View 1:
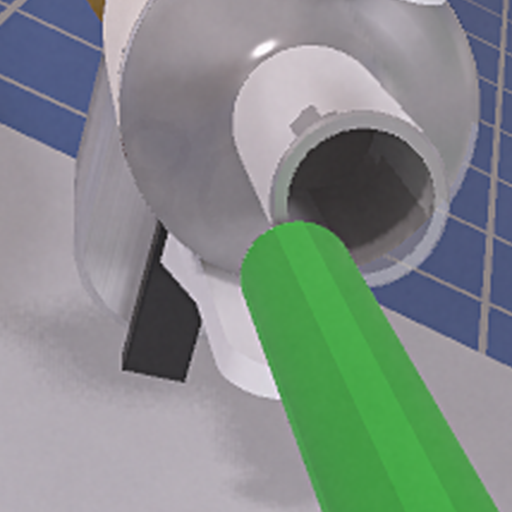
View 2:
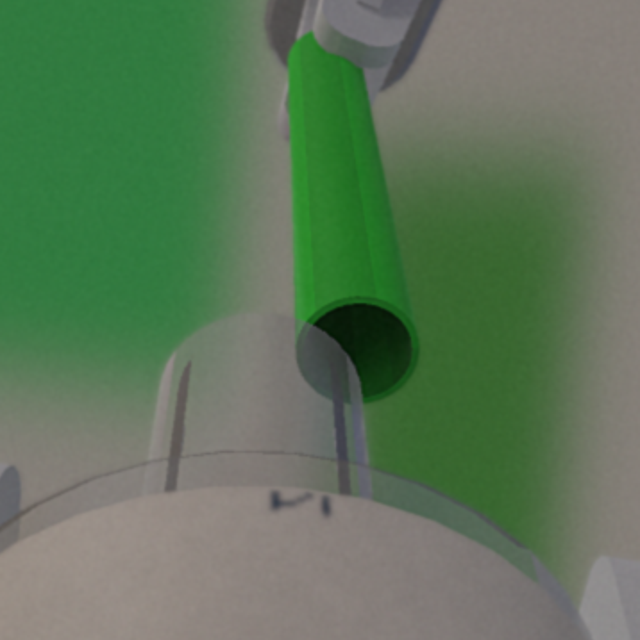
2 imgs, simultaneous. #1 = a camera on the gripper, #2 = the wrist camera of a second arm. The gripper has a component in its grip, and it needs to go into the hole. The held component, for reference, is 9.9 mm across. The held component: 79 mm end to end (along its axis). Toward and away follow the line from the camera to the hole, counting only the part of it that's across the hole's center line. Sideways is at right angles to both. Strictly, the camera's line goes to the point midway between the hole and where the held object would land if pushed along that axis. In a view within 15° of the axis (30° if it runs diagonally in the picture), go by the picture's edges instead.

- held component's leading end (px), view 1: [297, 276]
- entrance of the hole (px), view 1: [361, 202]
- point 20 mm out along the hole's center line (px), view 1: [406, 270]
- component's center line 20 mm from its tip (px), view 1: [334, 355]
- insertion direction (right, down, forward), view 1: [-0.23, -0.38, 0.89]
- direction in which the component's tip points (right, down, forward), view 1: [-0.24, -0.38, 0.89]
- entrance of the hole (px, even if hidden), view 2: [260, 399]
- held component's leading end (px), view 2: [357, 351]
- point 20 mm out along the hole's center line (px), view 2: [262, 287]
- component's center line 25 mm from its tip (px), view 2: [343, 225]
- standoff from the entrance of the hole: 2 mm
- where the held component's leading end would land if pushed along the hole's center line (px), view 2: [359, 363]
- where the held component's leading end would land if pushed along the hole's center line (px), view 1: [294, 270]
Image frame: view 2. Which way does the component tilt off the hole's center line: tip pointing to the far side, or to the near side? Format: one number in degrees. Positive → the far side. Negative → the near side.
-0.2
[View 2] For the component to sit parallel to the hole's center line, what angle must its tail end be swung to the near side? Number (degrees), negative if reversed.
+0.2
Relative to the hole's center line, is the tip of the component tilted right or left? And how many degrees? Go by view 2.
0.1 degrees right
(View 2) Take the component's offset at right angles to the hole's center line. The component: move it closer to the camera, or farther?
Farther
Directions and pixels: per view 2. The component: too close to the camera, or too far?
Too close
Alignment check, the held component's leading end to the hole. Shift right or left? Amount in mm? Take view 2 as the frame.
8 mm left
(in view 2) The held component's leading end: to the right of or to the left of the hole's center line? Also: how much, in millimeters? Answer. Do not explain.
8 mm right
